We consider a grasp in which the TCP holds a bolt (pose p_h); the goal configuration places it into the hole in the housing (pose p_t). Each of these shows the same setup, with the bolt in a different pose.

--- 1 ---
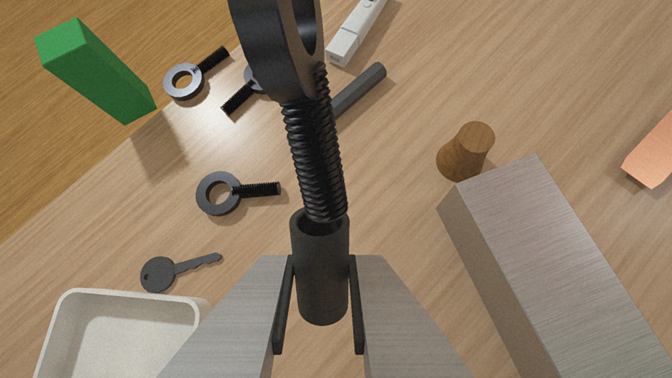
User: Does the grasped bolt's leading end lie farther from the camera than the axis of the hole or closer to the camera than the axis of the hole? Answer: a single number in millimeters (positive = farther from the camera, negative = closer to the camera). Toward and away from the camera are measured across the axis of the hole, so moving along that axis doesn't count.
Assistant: 0.2

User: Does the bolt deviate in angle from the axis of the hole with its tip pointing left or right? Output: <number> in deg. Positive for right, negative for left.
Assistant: 8
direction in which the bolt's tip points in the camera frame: [0.15, 0.83, 0.54]

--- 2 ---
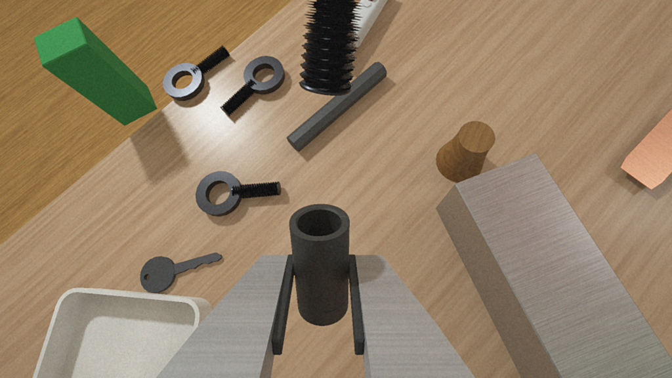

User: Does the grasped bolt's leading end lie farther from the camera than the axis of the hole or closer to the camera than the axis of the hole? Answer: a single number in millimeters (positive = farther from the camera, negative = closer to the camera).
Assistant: 1.0

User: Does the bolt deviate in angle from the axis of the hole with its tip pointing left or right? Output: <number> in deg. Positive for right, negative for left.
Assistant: -8
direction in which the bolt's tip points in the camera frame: [-0.13, 0.85, 0.50]

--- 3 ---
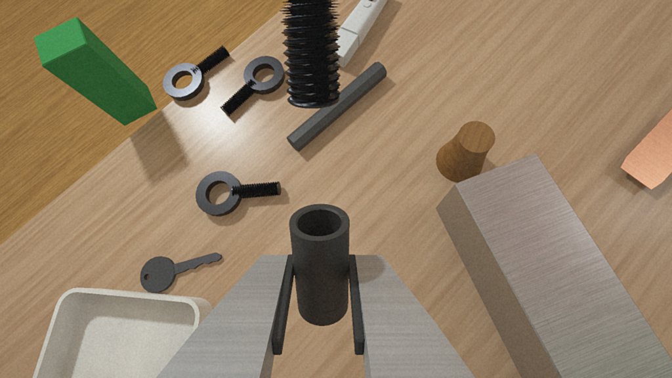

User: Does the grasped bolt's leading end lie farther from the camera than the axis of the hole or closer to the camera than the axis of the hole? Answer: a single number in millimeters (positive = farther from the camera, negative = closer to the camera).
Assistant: 0.0

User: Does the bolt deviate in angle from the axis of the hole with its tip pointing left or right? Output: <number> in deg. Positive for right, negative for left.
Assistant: 0
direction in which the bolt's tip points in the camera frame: [0.02, 0.85, 0.53]

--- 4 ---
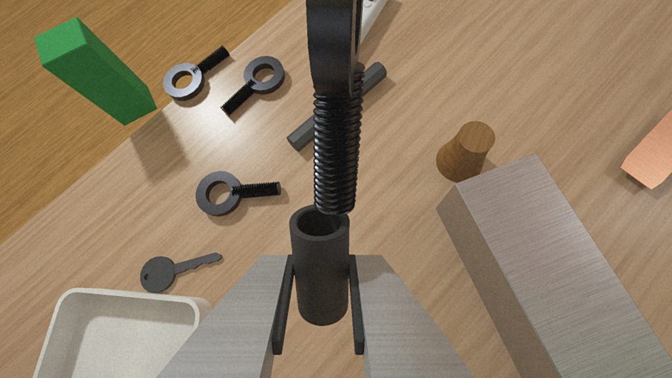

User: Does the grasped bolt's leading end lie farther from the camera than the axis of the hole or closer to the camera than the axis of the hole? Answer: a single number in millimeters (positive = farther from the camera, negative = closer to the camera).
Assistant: 3.3

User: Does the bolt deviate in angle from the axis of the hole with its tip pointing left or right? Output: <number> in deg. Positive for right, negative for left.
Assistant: -2
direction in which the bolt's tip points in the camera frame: [-0.02, 0.84, 0.54]

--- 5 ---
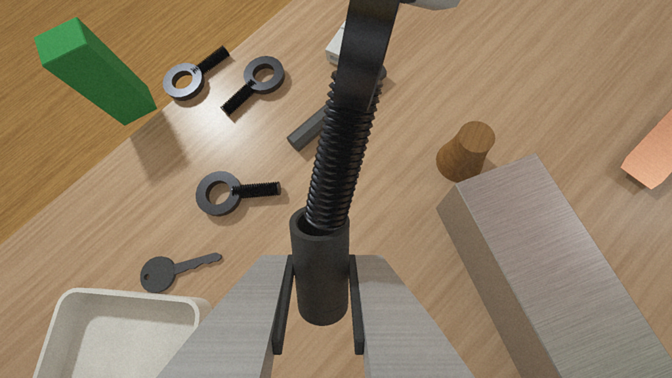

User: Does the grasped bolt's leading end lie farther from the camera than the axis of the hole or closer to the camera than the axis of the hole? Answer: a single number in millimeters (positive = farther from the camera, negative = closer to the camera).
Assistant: -0.5

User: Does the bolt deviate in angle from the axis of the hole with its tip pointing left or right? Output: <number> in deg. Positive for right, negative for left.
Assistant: -12
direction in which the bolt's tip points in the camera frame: [-0.20, 0.85, 0.50]

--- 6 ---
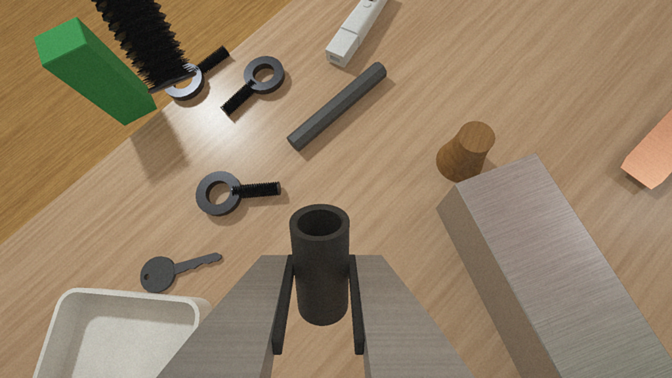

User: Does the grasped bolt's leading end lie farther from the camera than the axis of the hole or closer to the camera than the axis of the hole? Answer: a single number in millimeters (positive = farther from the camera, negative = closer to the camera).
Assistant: 9.9

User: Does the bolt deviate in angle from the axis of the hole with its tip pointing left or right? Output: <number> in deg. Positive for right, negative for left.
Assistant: 18
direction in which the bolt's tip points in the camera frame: [0.36, 0.84, 0.40]
